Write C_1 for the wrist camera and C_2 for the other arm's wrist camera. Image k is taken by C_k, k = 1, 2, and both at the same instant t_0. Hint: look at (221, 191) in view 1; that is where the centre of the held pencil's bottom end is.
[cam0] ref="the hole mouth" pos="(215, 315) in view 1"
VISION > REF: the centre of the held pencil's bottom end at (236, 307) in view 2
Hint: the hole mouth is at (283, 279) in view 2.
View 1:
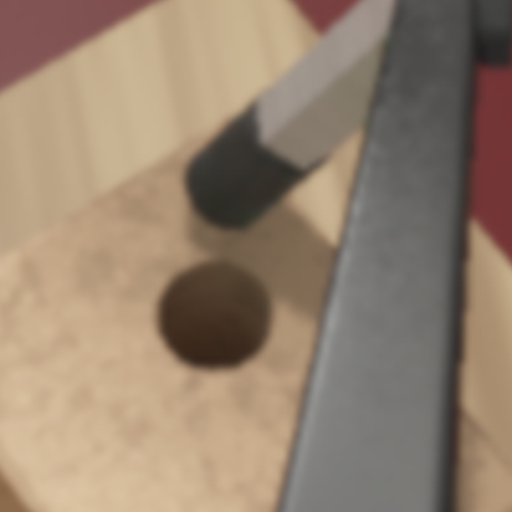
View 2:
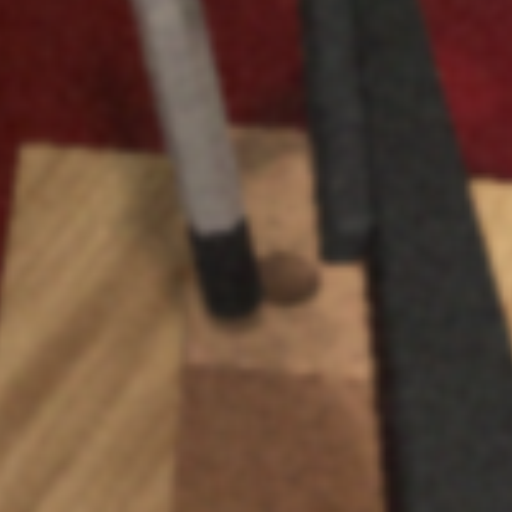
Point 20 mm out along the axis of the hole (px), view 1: (242, 217)
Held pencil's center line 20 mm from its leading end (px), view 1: (331, 94)
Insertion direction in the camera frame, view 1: [-0.26, 0.54, 0.80]
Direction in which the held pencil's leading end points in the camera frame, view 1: [-0.56, 0.48, 0.68]
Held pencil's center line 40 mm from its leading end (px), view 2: (174, 41)
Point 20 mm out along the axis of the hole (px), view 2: (296, 172)
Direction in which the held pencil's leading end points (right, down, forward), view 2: [0.24, 0.85, 0.48]
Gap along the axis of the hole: 2.8 mm
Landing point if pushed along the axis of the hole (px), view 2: (234, 321)
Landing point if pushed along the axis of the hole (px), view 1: (217, 205)
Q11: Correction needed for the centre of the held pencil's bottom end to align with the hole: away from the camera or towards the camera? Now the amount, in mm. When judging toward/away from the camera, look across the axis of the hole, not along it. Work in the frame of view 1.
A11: Towards, 9.7 mm
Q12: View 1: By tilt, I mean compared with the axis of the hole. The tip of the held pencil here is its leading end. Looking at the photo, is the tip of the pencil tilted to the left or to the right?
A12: To the left.
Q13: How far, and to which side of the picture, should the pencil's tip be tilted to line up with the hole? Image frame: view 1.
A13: 19° to the right
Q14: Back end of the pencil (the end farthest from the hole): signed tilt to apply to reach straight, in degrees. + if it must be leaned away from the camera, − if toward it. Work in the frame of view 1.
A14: -4°
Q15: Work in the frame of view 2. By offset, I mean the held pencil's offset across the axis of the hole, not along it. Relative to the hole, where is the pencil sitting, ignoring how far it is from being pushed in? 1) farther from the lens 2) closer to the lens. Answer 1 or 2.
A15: 2
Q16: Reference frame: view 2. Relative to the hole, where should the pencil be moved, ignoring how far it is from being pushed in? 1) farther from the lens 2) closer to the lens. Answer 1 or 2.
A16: 1
